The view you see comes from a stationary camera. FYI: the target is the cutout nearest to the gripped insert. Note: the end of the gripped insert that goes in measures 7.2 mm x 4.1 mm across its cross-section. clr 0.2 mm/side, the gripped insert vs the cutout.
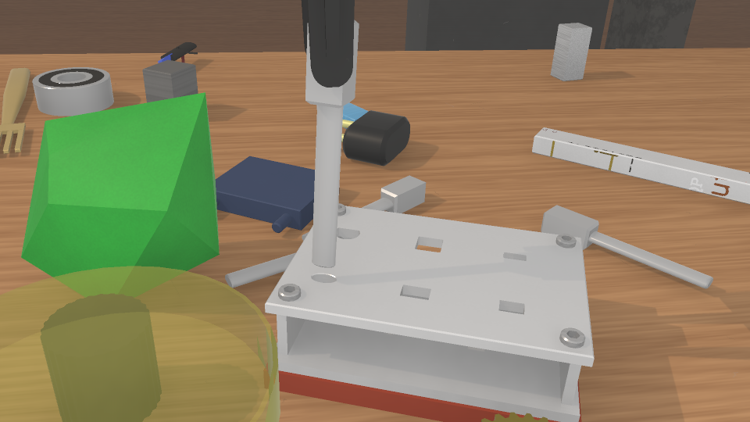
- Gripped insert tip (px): (323, 264)
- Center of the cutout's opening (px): (323, 278)
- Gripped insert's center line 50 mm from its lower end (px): (330, 95)
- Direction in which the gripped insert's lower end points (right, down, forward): [-0.07, 0.93, 0.37]
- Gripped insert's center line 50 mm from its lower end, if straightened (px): (323, 101)
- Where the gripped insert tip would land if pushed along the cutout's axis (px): (323, 281)
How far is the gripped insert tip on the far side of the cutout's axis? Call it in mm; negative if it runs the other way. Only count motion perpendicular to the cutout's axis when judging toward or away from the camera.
-1.7
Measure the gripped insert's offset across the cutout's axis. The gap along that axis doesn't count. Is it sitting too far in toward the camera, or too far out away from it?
Too far in toward the camera
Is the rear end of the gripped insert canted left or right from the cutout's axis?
Right
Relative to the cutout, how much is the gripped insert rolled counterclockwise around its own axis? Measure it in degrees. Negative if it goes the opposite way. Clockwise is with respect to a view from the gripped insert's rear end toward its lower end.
-5.8
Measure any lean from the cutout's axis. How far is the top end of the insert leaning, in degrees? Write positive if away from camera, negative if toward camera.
+6.4°
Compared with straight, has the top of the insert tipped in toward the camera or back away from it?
It has tipped 6.4 degrees back away from the camera.
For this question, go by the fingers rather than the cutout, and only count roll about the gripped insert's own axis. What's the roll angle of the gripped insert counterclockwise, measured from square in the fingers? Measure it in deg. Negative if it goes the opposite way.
-29.6
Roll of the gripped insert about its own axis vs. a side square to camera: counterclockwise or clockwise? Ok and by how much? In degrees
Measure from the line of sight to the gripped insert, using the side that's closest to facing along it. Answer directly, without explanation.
Clockwise, 20.8°
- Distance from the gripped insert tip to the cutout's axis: 1.7 mm
